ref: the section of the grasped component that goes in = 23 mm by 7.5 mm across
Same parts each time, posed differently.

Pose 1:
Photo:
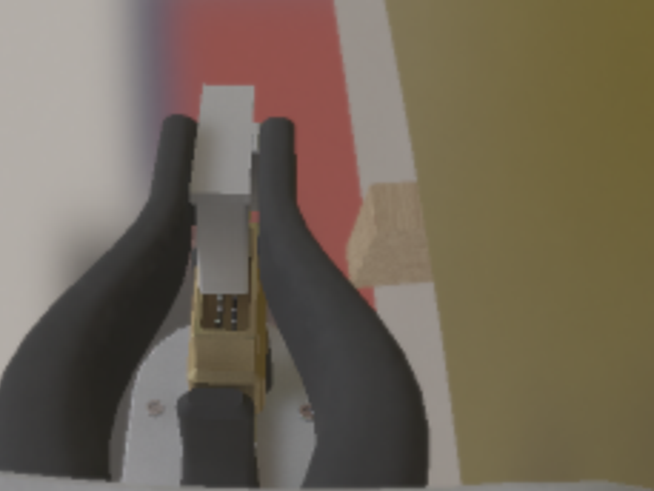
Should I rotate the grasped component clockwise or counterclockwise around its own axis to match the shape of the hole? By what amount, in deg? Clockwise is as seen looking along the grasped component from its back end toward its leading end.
0°
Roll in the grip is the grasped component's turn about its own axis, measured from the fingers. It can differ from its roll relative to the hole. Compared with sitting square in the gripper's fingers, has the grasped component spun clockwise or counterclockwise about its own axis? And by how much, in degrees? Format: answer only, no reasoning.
0°
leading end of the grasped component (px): [226, 240]
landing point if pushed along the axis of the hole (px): [227, 275]
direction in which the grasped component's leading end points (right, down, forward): [-0.02, 0.77, 0.64]

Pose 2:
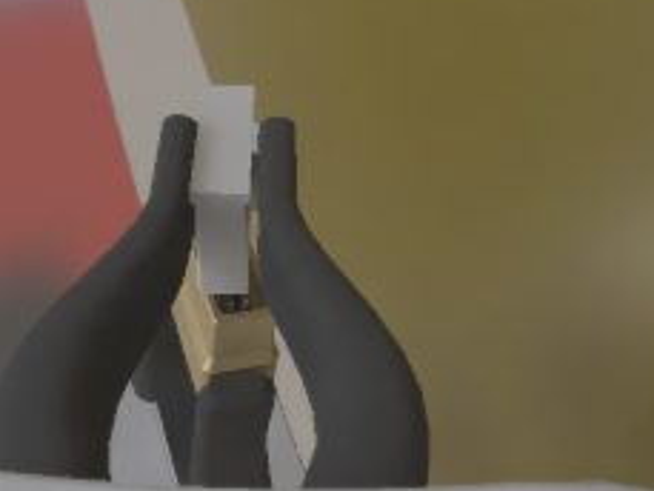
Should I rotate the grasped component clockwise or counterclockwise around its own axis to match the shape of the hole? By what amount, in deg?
counterclockwise, 18°
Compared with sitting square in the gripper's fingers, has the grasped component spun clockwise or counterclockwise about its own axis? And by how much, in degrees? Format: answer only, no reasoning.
0°
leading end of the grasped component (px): [226, 240]
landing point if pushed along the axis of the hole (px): [225, 258]
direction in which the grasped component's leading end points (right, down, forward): [-0.02, 0.77, 0.64]

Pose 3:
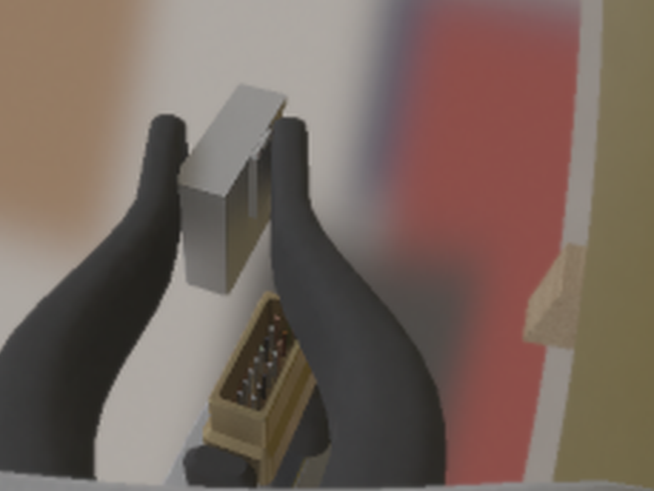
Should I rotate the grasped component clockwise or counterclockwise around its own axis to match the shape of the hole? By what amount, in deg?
clockwise, 1°
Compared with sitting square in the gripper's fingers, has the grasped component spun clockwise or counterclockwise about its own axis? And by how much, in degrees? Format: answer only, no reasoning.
clockwise, 20°
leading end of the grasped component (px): [234, 241]
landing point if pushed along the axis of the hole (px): [235, 311]
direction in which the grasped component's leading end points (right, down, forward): [-0.02, 0.77, 0.64]

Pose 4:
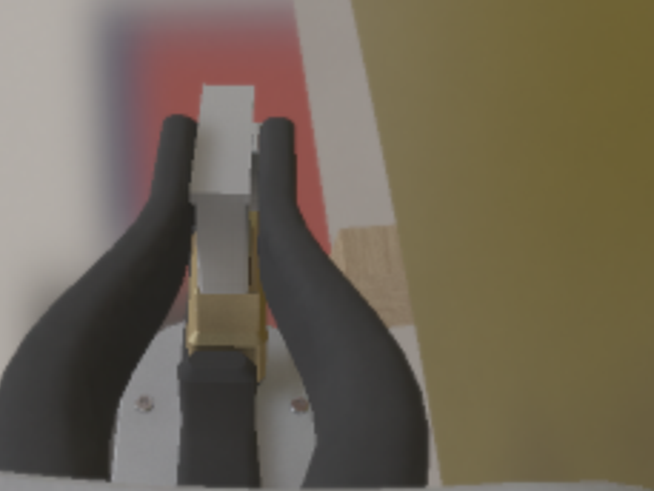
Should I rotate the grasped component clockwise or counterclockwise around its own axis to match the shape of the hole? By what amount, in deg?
counterclockwise, 2°
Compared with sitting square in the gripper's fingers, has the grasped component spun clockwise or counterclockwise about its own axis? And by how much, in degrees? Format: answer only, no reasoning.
0°
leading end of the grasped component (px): [226, 240]
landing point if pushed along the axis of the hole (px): [226, 256]
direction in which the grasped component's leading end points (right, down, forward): [-0.02, 0.77, 0.64]

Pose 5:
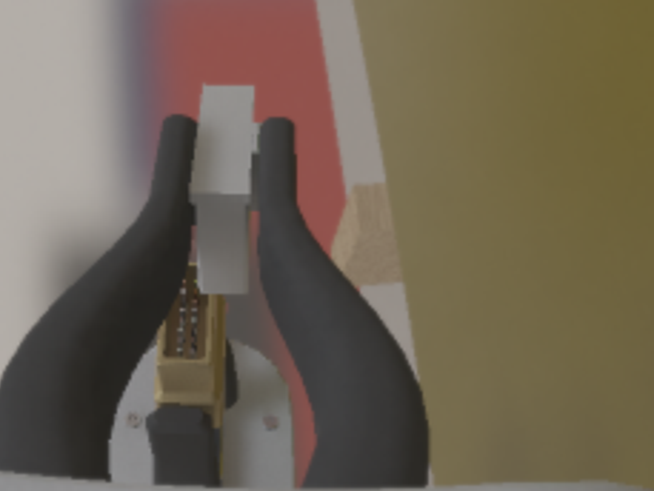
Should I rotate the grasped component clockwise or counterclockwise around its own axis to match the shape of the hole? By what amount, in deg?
counterclockwise, 1°
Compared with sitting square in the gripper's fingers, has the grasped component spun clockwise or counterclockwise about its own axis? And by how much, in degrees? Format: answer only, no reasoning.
0°
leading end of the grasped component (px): [226, 240]
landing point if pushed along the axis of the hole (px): [230, 345]
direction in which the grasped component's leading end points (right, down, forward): [-0.02, 0.77, 0.64]

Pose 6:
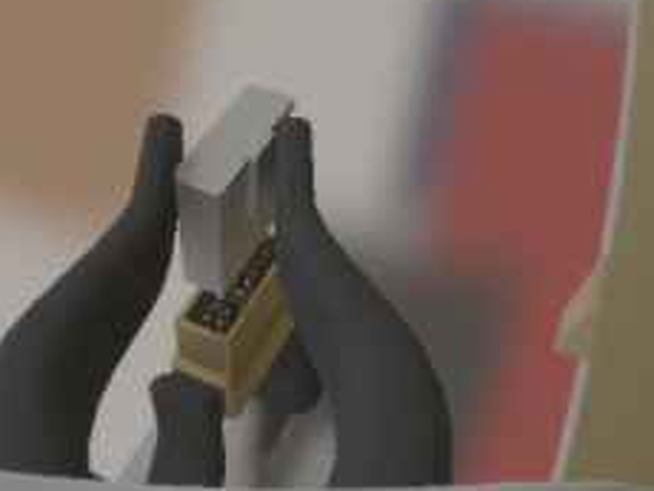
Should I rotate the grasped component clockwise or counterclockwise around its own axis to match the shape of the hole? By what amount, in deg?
0°
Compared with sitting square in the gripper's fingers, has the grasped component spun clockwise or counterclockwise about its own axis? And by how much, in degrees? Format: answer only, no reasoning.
clockwise, 25°
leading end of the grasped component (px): [236, 241]
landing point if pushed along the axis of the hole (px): [237, 278]
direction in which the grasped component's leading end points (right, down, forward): [-0.02, 0.77, 0.64]
